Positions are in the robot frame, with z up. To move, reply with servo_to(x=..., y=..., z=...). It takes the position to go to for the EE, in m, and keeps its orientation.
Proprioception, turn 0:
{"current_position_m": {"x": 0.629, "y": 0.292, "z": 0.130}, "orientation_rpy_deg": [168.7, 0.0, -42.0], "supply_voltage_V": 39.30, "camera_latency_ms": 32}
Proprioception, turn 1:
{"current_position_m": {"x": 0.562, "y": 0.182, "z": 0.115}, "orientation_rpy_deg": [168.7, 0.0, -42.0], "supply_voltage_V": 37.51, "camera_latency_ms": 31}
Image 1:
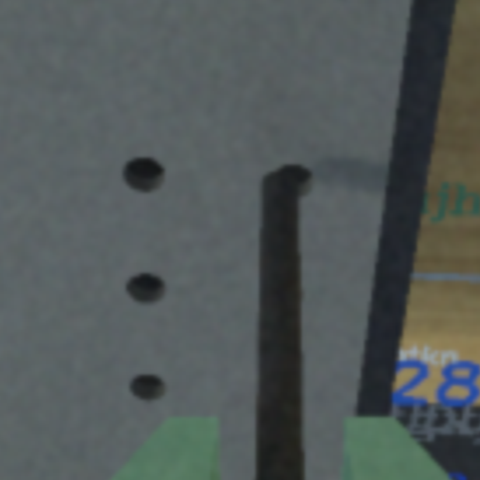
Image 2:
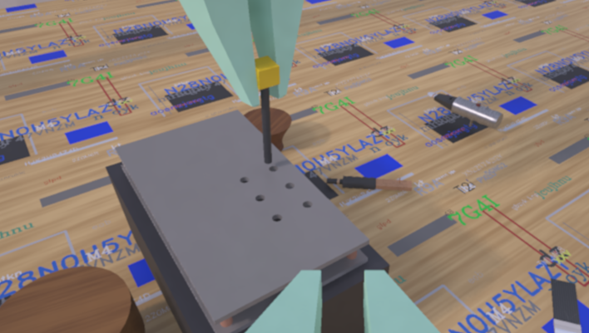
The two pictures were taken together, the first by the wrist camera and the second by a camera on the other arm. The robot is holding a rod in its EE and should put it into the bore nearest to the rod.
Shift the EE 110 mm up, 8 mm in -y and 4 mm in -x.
servo_to(x=0.558, y=0.174, z=0.225)

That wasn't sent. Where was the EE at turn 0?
{"x": 0.629, "y": 0.292, "z": 0.130}
